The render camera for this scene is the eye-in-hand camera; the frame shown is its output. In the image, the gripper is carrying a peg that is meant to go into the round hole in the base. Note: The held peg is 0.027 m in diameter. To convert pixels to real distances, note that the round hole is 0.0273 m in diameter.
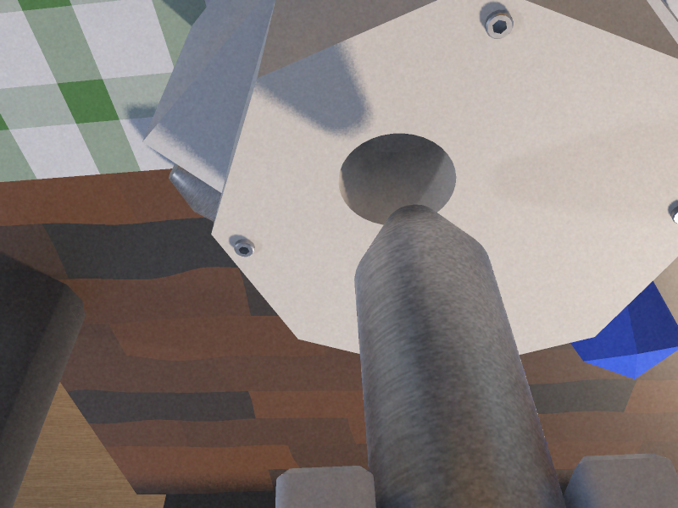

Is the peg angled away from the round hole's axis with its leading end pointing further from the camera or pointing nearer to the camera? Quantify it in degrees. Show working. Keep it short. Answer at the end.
Leading end at (412, 226)
50 mm back along its center line: (450, 426)
If it were straight, that would be at (427, 435)
The difference has a component of 6.9 px nearer to the camera
At about 3.23 px/mm, that's 6.9 / 3.23 = 2.1 mm
Its rear end leans asin(2.1 / 50) = 2° that way, so its leading end points further from the camera
=> further, 2°

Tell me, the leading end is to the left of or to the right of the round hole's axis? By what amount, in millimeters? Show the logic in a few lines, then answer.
Leading end at (412, 226), round hole at (396, 182)
Gap along the axis ≈ 15.4 mm
Pushed straight in, it lands at (409, 182)
Its miss has a component of 12.6 px to the right
Scale that way ≈ 4.32 px/mm
Offset = 12.6 / 4.32 = 2.9 mm
=> right, 2.9 mm

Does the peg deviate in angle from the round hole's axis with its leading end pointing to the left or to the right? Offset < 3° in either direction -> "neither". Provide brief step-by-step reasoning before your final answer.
Leading end at (412, 226)
50 mm back along its center line: (450, 426)
If it were straight, that would be at (427, 435)
The difference has a component of 23.2 px to the right
At about 6.31 px/mm, that's 23.2 / 6.31 = 3.7 mm
Its rear end leans asin(3.7 / 50) = 4° that way, so its leading end points to the left
=> left
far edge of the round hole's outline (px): (399, 225)
